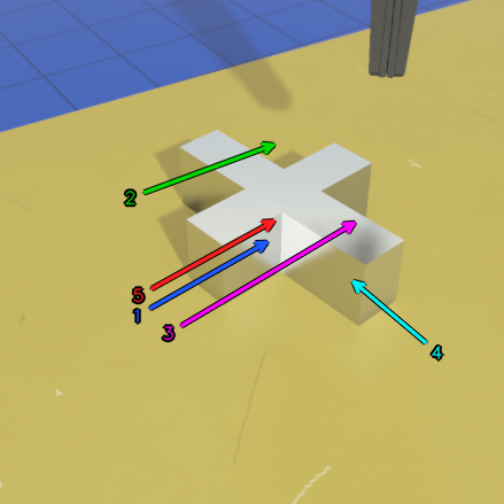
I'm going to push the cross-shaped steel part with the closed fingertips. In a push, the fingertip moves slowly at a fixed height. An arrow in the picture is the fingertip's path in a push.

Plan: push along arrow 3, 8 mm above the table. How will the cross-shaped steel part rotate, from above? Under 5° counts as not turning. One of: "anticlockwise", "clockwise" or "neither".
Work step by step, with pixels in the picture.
The push goes from [182, 325] to [353, 223].
In the picture, it goes mostly right.
The center of mass is at [282, 220]. Projected to the push's height, it's at [281, 228].
The push's line passes below the center of mass.
Pushing right, below the center of mass, turns it counterclockwise.
Answer: anticlockwise
